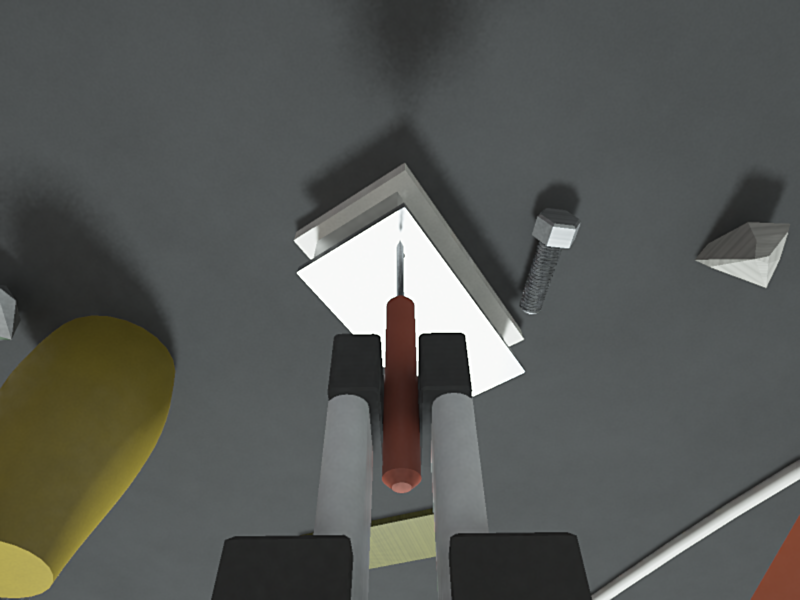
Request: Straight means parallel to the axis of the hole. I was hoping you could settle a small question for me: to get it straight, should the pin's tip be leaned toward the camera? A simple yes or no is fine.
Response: No
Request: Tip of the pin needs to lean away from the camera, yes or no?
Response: Yes
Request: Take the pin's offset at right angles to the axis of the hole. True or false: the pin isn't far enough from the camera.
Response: True
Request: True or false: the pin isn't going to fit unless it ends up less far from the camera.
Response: False
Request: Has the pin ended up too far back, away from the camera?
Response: No
